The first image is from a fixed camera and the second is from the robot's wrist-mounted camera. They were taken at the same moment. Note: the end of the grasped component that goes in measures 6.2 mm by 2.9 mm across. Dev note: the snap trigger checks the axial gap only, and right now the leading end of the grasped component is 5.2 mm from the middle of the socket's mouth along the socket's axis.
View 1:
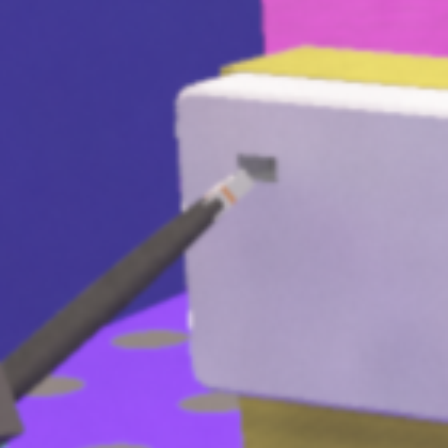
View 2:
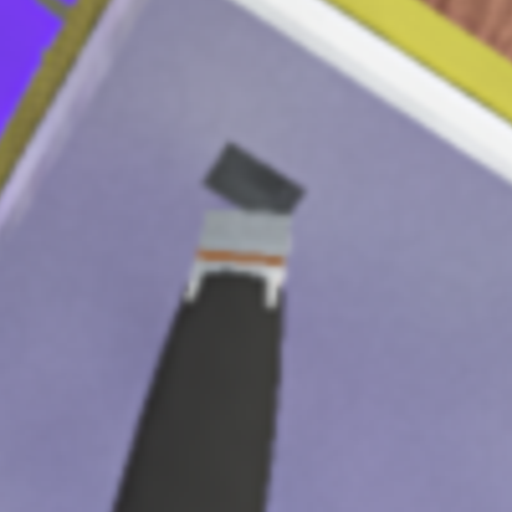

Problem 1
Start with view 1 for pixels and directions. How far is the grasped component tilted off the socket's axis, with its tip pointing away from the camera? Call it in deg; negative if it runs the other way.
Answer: -4

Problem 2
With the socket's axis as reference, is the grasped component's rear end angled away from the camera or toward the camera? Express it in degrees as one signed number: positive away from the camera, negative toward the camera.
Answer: +4

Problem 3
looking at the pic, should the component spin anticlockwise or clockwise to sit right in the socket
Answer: clockwise

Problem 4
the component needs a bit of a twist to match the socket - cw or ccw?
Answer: cw

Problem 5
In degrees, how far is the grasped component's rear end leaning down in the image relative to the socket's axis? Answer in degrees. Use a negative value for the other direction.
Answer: +17

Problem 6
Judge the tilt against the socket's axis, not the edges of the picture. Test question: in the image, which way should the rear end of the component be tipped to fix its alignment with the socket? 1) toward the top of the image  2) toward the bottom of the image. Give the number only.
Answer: 1
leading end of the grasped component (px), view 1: [237, 184]
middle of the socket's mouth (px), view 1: [257, 168]
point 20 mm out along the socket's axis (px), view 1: [169, 195]
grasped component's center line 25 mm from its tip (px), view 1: [137, 270]
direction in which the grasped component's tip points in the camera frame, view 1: [0.41, -0.49, 0.77]
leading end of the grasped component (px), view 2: [248, 228]
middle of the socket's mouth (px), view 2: [254, 187]
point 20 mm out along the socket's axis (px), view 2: [261, 286]
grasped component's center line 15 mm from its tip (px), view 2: [220, 359]
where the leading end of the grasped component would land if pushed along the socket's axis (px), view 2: [246, 204]
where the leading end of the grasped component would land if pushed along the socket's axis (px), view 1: [259, 177]
